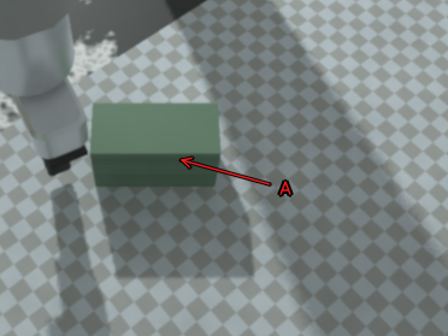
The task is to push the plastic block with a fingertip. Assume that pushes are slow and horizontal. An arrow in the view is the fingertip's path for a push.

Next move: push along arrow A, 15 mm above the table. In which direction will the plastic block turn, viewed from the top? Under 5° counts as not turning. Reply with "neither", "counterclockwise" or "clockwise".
neither
